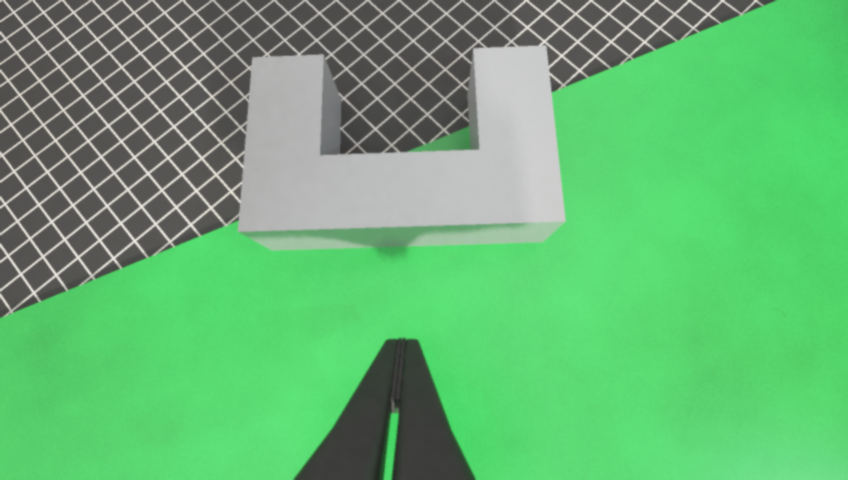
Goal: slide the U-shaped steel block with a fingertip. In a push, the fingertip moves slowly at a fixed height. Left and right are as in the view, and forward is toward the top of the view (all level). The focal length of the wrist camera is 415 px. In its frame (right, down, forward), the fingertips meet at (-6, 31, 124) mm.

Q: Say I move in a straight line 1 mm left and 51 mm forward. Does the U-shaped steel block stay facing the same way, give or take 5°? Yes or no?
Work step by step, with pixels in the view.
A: The push goes from (402, 343) to (401, 183).
In the view, it goes mostly up.
The center of mass is at (402, 167). Projected to the push's height, it's at (400, 157).
The push's line passes through the center of mass.
Pushing up, through the center of mass, slides it with almost no turn.
Answer: Yes
